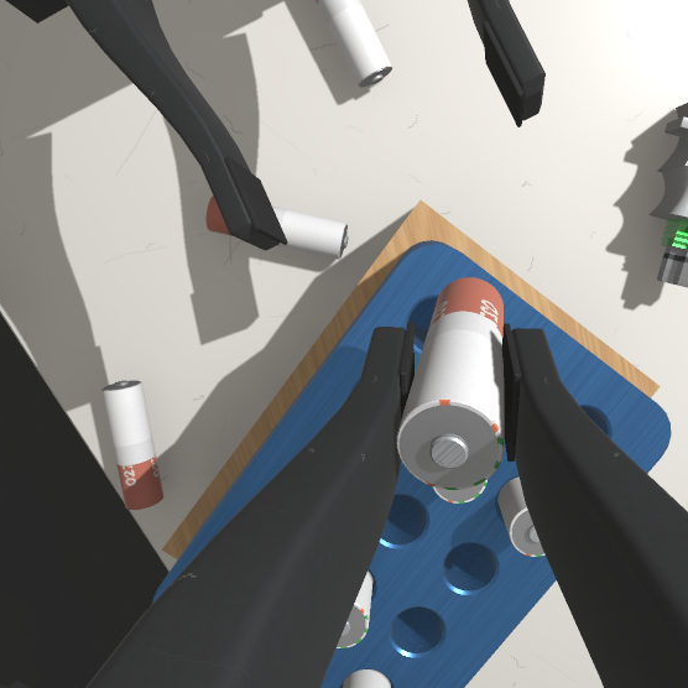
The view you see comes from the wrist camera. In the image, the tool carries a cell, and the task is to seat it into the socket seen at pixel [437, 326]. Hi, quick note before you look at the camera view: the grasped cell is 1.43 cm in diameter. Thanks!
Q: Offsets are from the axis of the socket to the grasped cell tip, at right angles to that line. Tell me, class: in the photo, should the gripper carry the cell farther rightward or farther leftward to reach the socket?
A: It should carry it farther leftward.

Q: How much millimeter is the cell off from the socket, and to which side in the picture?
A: 5.5 mm to the right

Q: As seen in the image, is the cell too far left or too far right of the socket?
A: Too far right

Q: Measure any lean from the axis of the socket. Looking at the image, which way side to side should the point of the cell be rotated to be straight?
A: Left

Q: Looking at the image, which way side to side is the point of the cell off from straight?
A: Right

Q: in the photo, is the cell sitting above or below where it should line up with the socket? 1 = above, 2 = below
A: 1

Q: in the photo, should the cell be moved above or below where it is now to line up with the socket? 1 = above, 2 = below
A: 2

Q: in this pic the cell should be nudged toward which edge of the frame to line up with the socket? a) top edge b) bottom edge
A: b

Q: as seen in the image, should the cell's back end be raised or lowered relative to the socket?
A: it should be raised.

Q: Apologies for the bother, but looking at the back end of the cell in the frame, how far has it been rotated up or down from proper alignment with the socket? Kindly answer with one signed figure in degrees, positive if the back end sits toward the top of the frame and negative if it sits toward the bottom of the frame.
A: -13°

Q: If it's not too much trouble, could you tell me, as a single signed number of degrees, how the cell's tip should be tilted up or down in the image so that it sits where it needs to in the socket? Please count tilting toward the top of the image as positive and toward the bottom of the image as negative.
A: -13°
